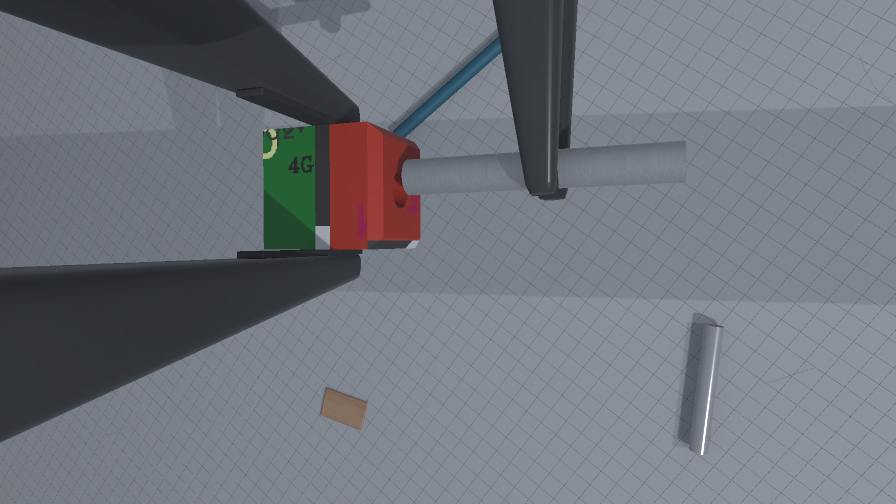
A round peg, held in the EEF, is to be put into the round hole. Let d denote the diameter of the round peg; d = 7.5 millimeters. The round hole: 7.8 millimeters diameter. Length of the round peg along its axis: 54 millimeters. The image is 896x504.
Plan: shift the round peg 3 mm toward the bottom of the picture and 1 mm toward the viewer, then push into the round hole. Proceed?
Yes. It's already straight, so go ahead.
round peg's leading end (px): [408, 177]
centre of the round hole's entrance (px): [400, 189]
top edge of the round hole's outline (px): [399, 171]
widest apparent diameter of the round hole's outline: 37 px
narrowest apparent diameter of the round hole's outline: 15 px
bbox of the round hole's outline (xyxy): [392, 171, 407, 208]
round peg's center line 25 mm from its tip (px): [526, 170]
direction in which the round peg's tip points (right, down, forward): [-0.95, 0.01, 0.33]
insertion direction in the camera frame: [-0.95, 0.00, 0.33]
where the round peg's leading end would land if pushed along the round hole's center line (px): [400, 177]
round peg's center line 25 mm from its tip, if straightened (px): [526, 172]
